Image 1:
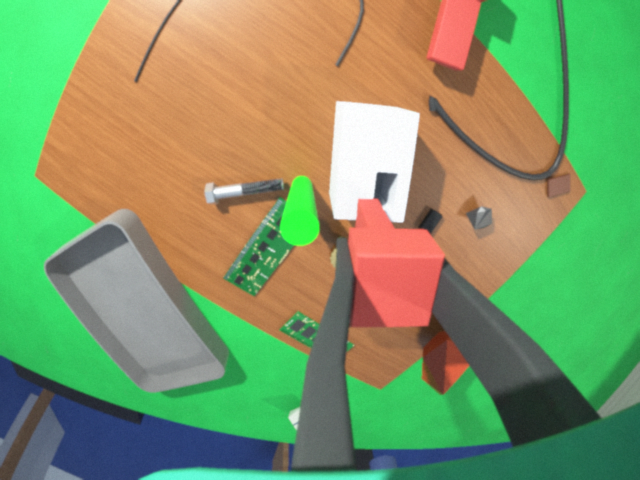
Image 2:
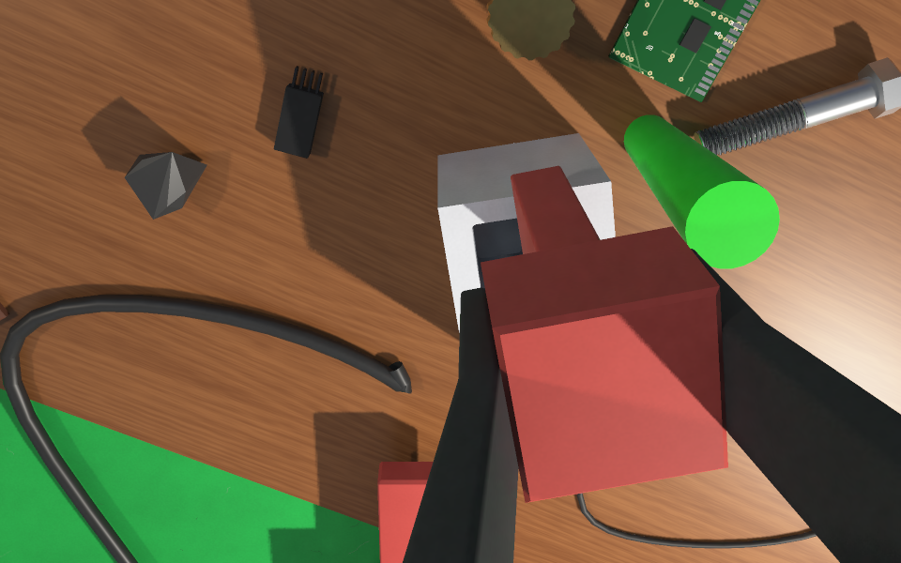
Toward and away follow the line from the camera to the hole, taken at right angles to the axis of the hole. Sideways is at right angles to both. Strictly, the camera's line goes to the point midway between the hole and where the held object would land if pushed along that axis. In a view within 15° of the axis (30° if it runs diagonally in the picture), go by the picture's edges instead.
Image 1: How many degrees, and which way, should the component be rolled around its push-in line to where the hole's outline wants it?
2° clockwise.
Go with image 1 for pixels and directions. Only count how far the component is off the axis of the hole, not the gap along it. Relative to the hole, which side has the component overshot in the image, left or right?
Left
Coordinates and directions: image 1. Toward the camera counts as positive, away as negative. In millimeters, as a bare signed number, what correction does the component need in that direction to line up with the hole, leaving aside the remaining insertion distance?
6.5
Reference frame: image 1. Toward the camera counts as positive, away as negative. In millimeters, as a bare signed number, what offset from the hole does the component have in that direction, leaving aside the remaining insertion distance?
-6.5
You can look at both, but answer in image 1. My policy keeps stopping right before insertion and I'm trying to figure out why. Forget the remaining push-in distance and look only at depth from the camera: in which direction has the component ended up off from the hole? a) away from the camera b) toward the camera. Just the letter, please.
a
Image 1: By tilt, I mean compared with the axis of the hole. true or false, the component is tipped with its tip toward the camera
false
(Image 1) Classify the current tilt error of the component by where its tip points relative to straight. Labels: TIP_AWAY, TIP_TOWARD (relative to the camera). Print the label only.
TIP_AWAY
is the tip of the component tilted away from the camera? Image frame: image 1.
yes
